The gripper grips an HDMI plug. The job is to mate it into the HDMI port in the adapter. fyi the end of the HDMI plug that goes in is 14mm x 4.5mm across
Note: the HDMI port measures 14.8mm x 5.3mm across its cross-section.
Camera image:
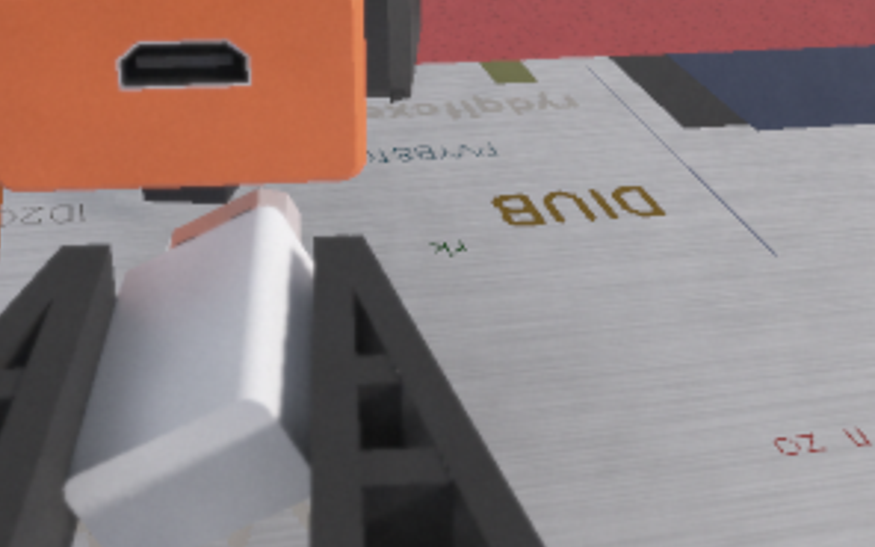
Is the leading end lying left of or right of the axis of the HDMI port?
Right

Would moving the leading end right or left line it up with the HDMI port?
Left

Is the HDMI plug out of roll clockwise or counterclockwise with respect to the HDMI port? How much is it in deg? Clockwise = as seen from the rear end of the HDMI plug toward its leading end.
27 degrees counterclockwise

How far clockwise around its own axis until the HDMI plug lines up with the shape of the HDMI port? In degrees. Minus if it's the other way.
27

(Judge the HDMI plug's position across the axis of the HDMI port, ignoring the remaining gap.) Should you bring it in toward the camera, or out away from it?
In toward the camera

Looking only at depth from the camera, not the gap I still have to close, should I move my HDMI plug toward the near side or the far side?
Toward the near side.

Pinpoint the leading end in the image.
[228, 224]

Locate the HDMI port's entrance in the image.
[183, 64]

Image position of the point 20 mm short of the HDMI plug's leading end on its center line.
[210, 350]

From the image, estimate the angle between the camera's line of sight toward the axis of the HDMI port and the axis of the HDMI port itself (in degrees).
24

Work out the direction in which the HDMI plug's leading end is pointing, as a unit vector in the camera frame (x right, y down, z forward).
[-0.02, -0.34, 0.94]

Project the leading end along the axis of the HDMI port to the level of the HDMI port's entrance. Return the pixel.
[243, 119]

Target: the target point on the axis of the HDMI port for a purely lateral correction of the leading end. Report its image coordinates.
[156, 161]

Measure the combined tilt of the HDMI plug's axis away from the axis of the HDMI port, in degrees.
0
